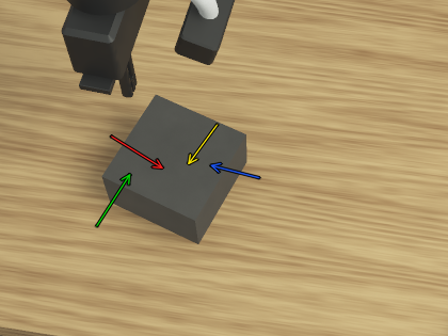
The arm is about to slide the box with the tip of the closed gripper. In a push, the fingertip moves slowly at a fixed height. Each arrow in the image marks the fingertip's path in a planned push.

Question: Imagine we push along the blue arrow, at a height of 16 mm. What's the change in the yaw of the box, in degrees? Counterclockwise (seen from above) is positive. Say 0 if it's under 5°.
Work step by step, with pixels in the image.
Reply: The push goes from [259, 177] to [211, 165].
In the image, it goes mostly left.
The center of mass is at [176, 168]. Projected to the push's height, it's at [177, 173].
The push's line passes above the center of mass.
Pushing left, above the center of mass, turns it counterclockwise.
Answer: 12
